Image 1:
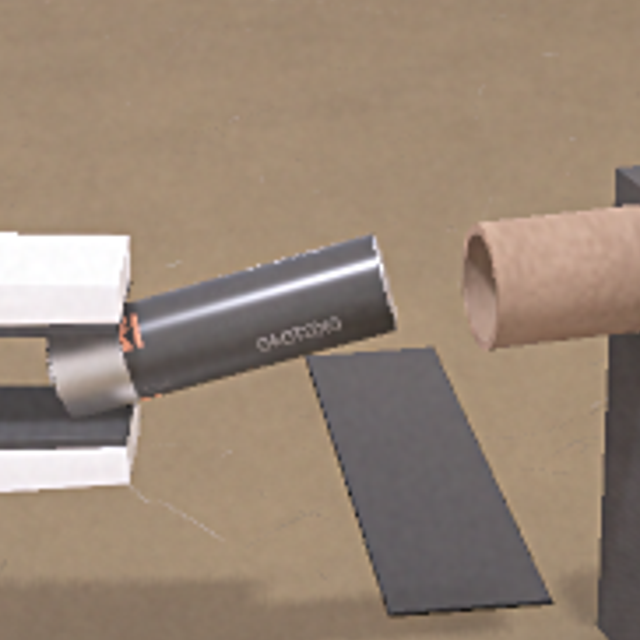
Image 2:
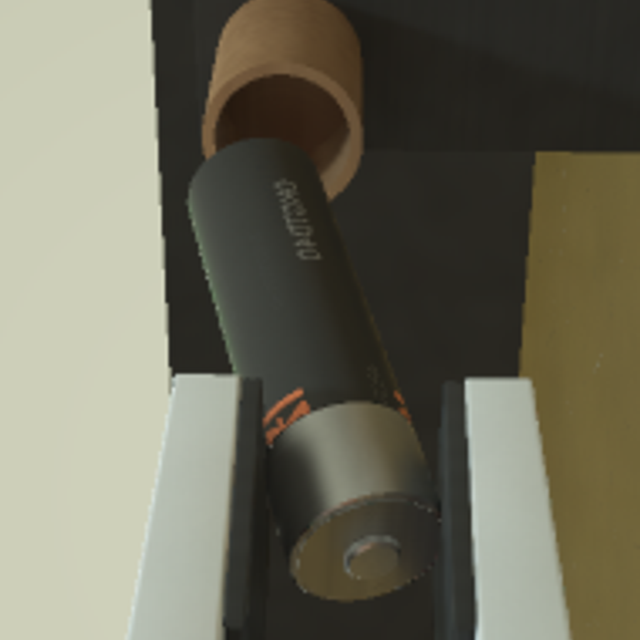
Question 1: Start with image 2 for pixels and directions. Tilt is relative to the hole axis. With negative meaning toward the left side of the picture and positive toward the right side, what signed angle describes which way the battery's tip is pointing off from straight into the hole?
-15°

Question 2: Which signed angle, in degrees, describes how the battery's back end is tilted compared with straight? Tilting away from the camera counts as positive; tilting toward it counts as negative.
+12°

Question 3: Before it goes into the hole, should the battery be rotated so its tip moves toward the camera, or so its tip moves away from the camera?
It should be rotated so its tip moves away from the camera.

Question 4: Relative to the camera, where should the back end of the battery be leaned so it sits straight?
Toward the camera

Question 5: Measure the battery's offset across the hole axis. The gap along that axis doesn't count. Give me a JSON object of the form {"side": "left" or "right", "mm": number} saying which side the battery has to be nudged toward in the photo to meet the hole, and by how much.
{"side": "right", "mm": 3}

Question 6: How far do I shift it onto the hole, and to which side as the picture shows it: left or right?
3 mm to the right

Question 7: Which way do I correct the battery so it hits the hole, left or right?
right
